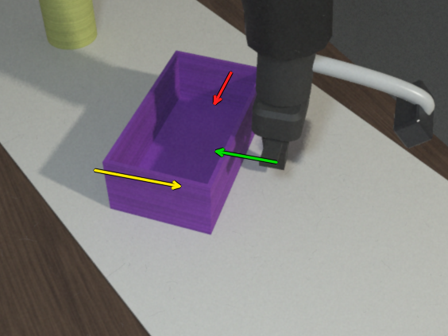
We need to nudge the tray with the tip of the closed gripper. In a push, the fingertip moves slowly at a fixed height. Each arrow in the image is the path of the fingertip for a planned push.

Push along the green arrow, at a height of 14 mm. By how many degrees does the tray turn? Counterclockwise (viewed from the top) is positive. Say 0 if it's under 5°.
0
